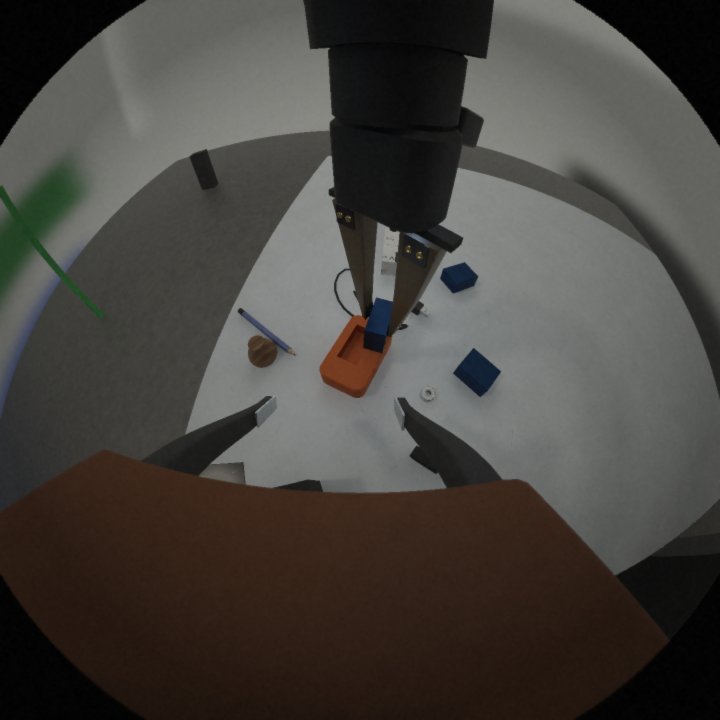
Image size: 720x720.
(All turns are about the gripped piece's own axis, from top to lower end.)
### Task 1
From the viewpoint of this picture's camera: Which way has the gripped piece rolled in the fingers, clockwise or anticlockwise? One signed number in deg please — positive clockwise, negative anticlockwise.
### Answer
-26
